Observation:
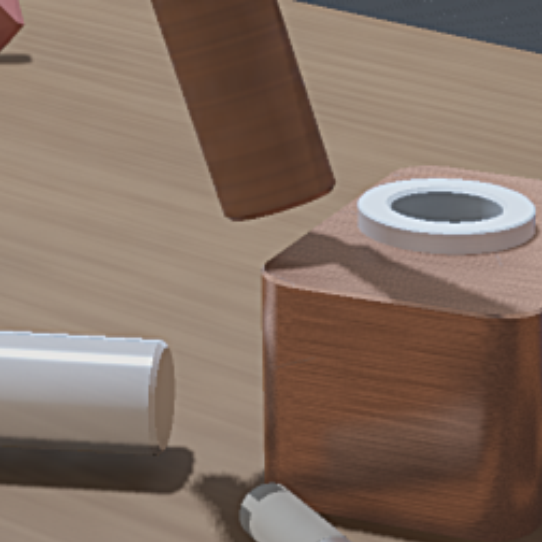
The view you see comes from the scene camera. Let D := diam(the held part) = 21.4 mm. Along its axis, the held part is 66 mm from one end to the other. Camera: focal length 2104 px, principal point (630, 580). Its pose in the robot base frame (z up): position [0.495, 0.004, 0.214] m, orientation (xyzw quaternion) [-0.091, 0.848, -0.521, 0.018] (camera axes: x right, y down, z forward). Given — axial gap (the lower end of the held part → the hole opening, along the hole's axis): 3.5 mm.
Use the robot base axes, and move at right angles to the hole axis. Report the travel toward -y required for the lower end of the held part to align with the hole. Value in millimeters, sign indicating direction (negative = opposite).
+22
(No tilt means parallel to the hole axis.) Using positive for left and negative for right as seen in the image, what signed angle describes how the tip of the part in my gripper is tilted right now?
-18°
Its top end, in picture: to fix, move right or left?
right
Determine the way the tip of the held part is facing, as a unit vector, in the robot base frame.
[-0.34, 0.06, -0.94]
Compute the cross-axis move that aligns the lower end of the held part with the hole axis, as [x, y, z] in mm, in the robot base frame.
[-25.5, -22.3, 0.0]
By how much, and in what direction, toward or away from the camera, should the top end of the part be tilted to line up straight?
9° toward the camera
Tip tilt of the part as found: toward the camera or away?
As found, the tip is tilted 9° toward the camera.
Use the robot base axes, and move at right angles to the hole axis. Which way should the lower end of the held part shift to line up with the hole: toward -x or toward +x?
-x
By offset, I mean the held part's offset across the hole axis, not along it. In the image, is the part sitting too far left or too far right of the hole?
Left
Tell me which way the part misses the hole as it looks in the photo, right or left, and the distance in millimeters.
Left, 31 millimeters
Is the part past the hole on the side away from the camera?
No
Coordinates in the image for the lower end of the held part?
(282, 204)
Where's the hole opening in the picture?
(447, 204)
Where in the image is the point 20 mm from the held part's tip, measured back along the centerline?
(246, 97)
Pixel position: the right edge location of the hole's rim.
(503, 205)
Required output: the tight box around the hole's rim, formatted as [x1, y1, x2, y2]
[390, 187, 503, 221]
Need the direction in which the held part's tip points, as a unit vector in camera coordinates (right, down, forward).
[0.27, 0.91, 0.33]
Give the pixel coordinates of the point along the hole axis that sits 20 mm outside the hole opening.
(449, 100)
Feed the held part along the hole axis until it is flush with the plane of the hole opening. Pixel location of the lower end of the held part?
(282, 223)
